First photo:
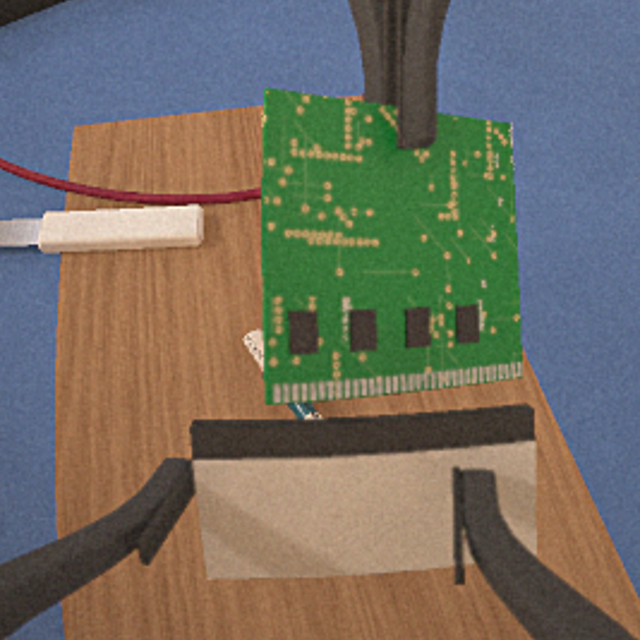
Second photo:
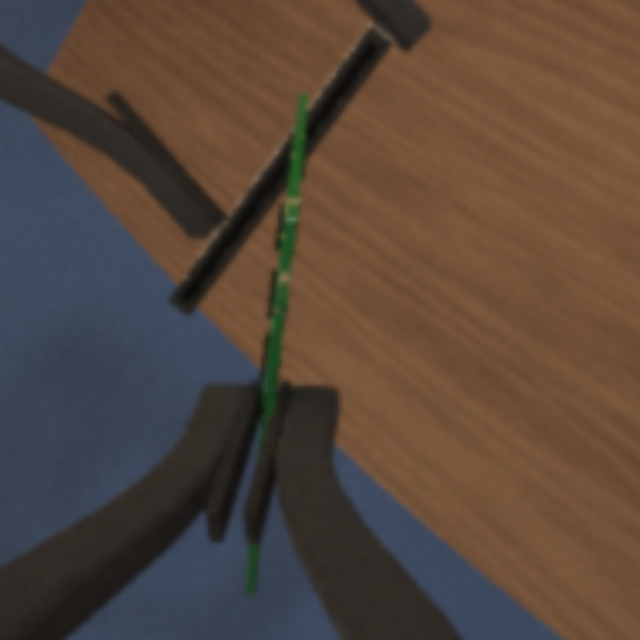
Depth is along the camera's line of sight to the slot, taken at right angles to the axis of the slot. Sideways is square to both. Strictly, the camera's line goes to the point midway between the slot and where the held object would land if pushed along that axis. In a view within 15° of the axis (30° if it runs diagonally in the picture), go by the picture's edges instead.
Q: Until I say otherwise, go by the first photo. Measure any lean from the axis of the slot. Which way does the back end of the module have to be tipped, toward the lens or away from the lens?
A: Toward the lens
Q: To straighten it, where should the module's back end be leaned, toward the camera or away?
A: It should be leaned toward the camera.
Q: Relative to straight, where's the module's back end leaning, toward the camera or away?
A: It's leaning away from the camera.
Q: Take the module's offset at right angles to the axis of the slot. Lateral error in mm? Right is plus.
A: 9.7 mm
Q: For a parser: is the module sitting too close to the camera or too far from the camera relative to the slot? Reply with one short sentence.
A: It is too far from the camera.
